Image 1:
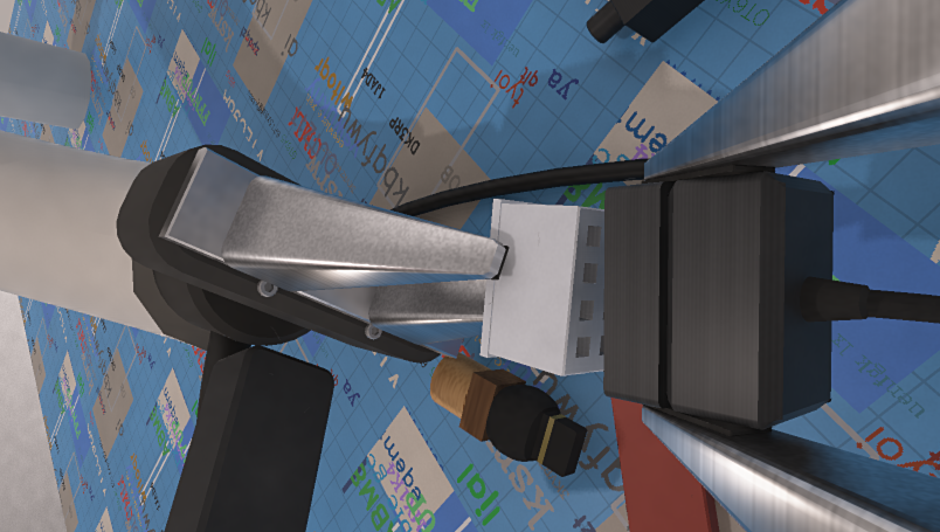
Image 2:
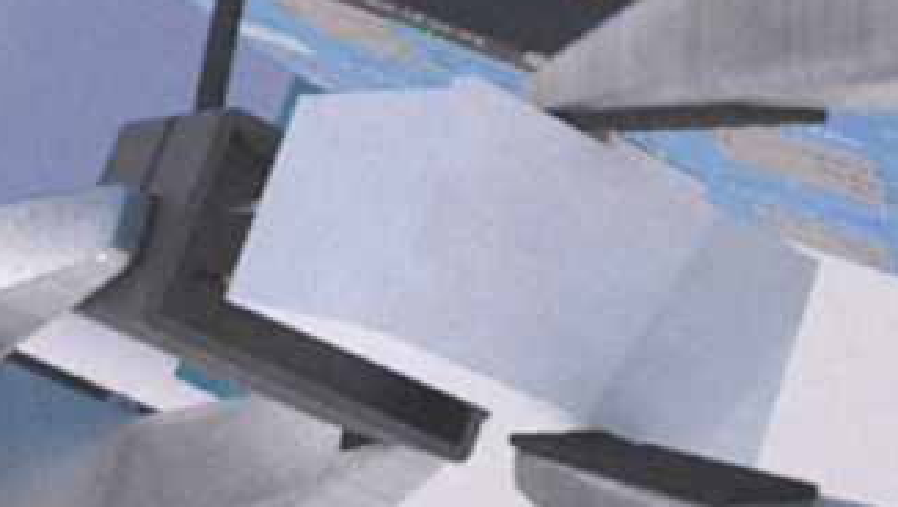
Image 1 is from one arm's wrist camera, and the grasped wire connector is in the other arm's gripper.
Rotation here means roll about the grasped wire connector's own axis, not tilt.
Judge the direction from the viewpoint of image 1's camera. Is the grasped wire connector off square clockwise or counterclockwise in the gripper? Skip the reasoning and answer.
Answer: Counterclockwise

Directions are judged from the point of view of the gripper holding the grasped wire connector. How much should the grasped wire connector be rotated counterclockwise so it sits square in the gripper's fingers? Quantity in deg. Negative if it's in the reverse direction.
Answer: +21
